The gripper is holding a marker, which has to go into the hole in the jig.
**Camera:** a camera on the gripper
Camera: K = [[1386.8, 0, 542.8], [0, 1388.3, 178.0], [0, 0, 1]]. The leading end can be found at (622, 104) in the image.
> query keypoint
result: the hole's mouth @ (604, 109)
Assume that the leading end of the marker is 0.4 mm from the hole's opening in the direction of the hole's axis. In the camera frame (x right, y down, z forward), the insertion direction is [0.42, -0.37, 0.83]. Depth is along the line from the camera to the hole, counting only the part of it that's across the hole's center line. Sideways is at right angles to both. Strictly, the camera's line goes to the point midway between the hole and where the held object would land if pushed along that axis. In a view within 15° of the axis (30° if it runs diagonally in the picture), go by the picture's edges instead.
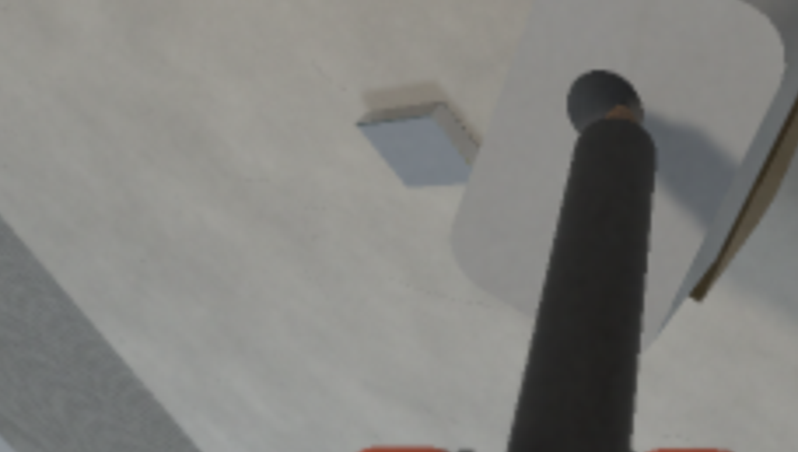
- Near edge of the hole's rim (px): (632, 85)
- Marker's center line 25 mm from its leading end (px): (613, 163)
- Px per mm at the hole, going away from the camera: 5.0
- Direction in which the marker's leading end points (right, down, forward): [0.11, -0.41, 0.90]
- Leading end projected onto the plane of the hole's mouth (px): (623, 103)
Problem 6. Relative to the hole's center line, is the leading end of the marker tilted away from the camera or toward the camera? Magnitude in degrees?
13 degrees away
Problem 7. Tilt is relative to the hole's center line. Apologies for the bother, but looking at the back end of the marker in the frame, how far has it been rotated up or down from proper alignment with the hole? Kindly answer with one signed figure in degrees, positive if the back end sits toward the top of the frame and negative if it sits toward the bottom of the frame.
-14°
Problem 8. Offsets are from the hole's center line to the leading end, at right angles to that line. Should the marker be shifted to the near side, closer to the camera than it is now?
No
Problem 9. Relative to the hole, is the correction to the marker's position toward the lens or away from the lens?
Away from the lens
